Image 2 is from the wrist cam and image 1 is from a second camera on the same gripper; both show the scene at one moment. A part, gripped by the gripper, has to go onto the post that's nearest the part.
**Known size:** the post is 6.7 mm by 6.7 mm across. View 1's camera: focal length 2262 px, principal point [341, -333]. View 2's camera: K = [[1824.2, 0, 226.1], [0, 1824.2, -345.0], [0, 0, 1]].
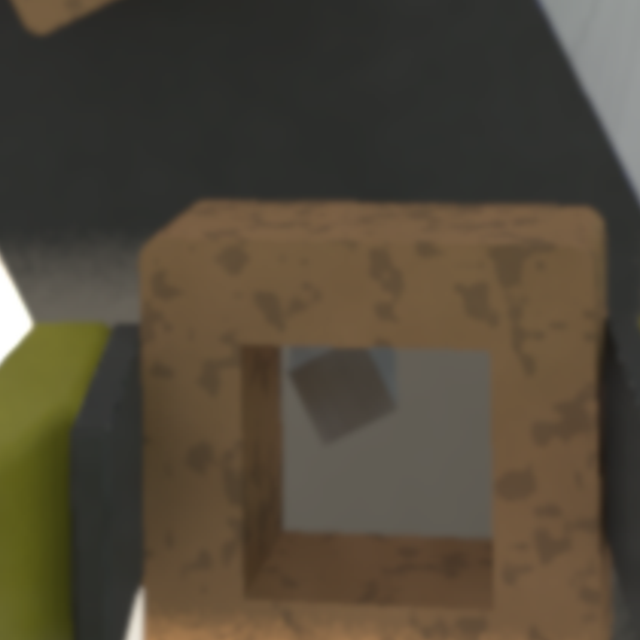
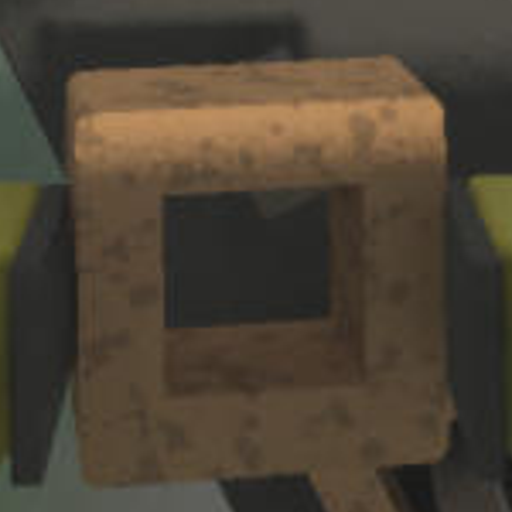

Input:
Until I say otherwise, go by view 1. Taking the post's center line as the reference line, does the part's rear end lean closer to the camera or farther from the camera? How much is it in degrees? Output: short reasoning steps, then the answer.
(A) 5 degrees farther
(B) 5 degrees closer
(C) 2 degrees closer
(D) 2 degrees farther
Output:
Leading end at [395, 416]
10 mm back along its center line: [376, 454]
If it were straight, that would be at [397, 460]
The difference has a component of 5.3 px closer to the camera
At about 14.28 px/mm, that's 5.3 / 14.28 = 0.4 mm
Its rear end leans asin(0.4 / 10) = 2° that way, so its leading end points farther from the camera
So: C

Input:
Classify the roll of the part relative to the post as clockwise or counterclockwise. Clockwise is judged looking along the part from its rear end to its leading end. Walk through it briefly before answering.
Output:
Across its leading end, its midline runs from [190, 410] to [608, 423]
Matched to the post, that would run from [211, 503] to [584, 328]
So it's rolled about 26° clockwise
So: clockwise

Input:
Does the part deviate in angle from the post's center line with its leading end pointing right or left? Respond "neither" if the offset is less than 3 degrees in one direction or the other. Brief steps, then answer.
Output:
Leading end at [395, 416]
10 mm back along its center line: [376, 454]
If it were straight, that would be at [397, 460]
The difference has a component of 21.3 px left
At about 14.17 px/mm, that's 21.3 / 14.17 = 1.5 mm
Its rear end leans asin(1.5 / 10) = 9° that way, so its leading end points right
So: right

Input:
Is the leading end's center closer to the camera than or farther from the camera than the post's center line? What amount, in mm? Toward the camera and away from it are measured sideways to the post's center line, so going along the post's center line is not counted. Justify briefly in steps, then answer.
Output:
View 1: leading end at [395, 416], post at [342, 390]
View 2: leading end at [238, 232], post at [280, 176]
Let g be the gap along the axis, d the offset away from view 1's camera, and s the offset to the right in view 1
s ≈ 4.1 mm
In view 1 it looks 1.7 mm out along the axis: 0.28 g + 0.96 d - 0.04 s = 1.7
In view 2 it looks 4.8 mm out along the axis: 0.25 g - 0.96 d - 0.07 s = 4.8
Solving: g = 13.1 mm, d = -1.9 mm
So: 1.9 mm closer
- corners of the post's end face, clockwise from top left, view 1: [286, 372], [360, 334], [398, 409], [324, 446]
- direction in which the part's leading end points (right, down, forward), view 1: [0.16, 0.06, 0.99]
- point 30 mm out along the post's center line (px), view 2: [287, 271]
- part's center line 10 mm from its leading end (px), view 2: [255, 270]
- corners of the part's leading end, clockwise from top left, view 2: [65, 71], [402, 55], [406, 389], [71, 414]
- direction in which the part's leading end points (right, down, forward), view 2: [-0.14, -0.01, 0.99]
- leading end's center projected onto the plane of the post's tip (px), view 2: [239, 194]
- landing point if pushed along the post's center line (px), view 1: [393, 367]

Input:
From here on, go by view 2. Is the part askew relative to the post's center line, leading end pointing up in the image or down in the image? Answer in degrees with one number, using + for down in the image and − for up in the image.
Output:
-2

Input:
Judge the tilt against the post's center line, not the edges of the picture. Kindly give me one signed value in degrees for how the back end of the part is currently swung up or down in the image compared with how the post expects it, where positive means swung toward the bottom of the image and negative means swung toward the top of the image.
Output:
+2°

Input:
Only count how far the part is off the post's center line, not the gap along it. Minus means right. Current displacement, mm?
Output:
4.1 mm

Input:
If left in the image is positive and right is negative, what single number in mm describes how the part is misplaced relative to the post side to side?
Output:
+4.1 mm
